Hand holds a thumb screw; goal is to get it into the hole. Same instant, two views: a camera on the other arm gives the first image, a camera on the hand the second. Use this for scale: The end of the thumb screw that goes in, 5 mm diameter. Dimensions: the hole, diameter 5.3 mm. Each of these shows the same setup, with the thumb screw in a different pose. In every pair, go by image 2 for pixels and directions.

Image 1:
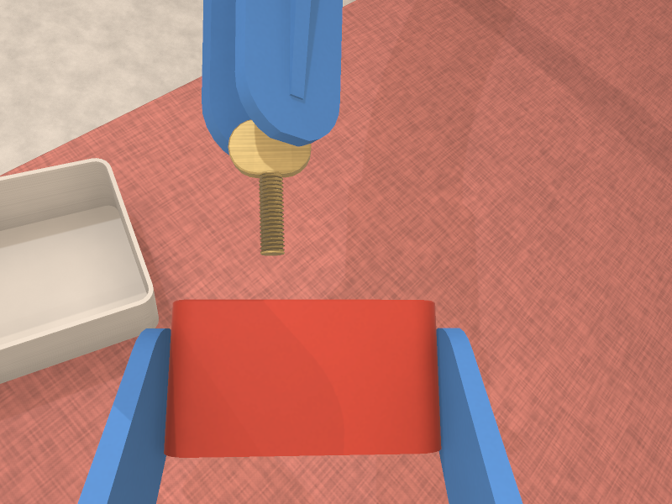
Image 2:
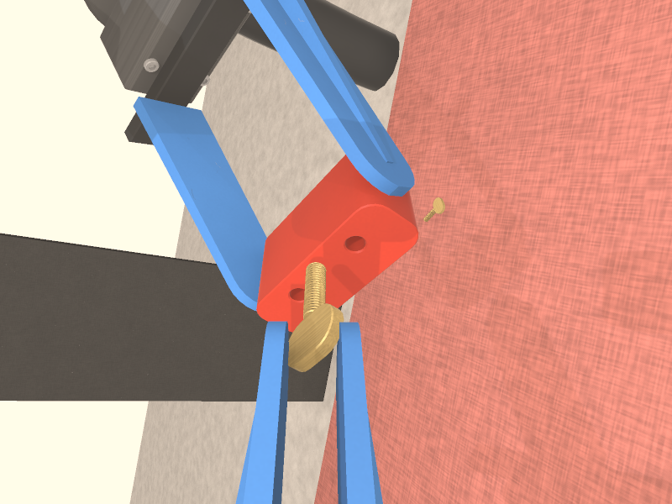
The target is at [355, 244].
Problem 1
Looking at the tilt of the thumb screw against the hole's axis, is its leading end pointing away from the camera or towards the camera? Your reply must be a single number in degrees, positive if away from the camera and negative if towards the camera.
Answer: 3
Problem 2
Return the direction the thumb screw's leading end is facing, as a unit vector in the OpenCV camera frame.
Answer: [0.00, -0.63, 0.77]
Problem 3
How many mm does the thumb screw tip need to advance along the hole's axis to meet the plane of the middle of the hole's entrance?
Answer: 9 mm

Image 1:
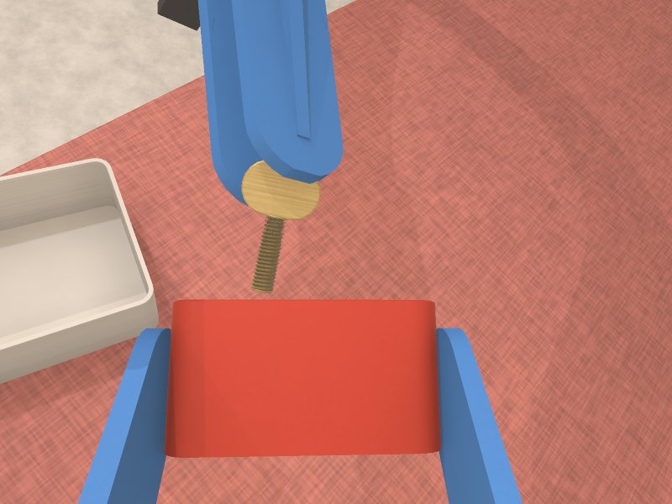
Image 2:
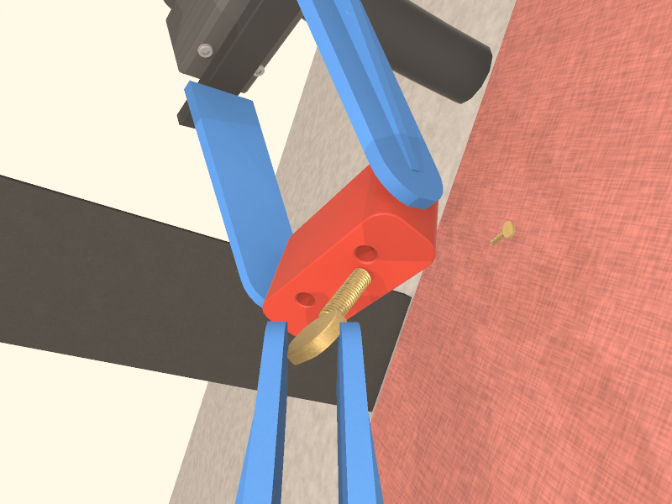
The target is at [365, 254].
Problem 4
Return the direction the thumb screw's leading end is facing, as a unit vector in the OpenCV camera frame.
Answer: [0.50, -0.56, 0.66]
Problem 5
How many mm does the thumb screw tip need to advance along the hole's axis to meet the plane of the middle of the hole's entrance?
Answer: 3 mm
